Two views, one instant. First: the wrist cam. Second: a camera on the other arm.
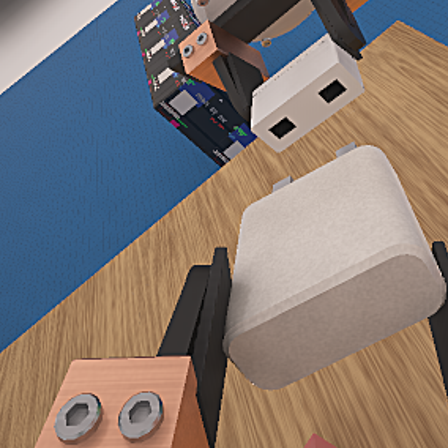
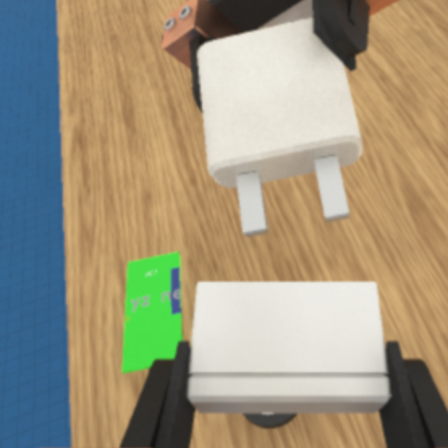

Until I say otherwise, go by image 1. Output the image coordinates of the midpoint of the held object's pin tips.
(315,167)
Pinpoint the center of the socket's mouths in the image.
(306,110)
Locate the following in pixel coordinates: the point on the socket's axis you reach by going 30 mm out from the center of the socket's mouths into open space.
(313,171)
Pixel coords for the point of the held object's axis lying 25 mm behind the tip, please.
(321,214)
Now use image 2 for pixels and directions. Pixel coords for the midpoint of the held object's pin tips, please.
(296,226)
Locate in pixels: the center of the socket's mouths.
(286,294)
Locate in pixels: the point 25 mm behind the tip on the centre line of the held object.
(282,144)
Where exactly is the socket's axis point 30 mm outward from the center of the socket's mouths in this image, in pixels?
(284,186)
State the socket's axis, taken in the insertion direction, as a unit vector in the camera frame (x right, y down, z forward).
[0.00, 0.83, -0.56]
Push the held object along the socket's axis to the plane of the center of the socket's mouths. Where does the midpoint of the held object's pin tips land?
(299,304)
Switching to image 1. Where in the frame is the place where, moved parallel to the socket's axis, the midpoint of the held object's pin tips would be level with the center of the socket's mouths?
(310,125)
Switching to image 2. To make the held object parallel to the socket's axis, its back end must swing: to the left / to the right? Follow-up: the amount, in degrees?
7° right
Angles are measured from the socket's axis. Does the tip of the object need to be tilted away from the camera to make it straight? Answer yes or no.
no
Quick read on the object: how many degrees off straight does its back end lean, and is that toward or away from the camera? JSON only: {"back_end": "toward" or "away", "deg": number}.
{"back_end": "toward", "deg": 12}
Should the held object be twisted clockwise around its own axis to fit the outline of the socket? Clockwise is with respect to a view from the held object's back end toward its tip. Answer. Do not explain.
no
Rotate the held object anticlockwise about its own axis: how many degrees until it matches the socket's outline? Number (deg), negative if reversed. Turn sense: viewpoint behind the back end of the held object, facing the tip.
11
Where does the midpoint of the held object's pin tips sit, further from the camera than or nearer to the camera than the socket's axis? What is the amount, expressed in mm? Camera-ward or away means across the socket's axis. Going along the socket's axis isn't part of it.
6.1 mm further
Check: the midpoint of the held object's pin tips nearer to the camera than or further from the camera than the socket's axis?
further
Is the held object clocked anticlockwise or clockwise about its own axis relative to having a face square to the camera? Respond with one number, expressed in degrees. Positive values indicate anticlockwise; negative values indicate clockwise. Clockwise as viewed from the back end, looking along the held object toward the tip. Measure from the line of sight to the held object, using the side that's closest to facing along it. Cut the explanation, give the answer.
-5
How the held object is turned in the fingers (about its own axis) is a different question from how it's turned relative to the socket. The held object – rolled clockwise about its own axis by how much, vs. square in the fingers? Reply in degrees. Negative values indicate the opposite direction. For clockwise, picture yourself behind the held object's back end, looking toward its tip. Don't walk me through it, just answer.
-29
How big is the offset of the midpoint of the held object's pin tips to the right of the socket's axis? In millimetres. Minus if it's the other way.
3.0
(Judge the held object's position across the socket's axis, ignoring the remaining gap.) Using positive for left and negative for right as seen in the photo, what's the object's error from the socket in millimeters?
-3.0 mm
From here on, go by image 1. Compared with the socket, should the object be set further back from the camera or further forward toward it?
Further forward
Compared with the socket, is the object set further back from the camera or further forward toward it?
Further back
